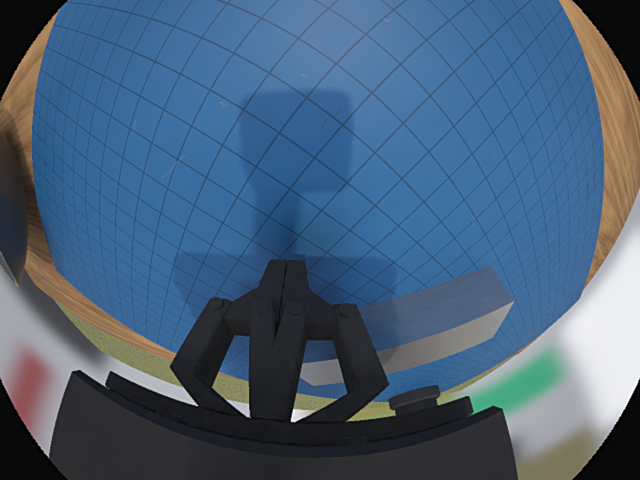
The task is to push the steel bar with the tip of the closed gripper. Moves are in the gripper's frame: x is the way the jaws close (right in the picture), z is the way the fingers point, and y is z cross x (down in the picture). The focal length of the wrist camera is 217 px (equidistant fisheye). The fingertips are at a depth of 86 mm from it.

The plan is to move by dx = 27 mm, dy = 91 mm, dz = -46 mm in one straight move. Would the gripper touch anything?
Yes

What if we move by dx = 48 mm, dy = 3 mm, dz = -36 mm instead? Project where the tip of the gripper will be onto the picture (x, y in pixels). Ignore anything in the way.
[425, 350]

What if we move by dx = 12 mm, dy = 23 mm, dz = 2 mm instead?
[317, 302]
